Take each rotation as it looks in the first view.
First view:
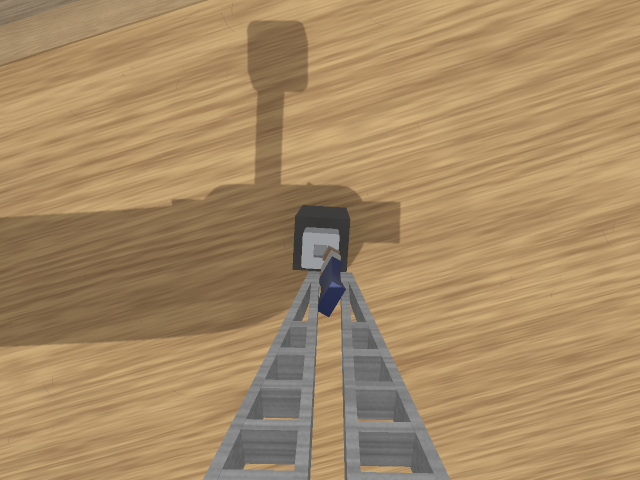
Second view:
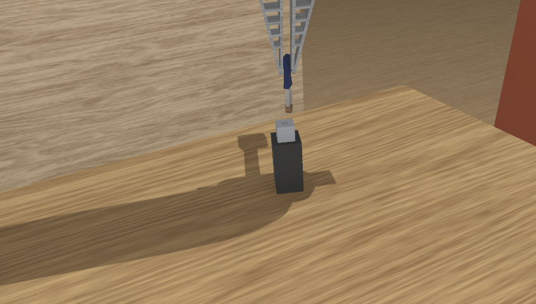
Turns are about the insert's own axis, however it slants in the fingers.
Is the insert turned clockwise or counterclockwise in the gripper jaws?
clockwise
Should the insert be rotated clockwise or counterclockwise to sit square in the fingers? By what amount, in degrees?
counterclockwise, 29 deg
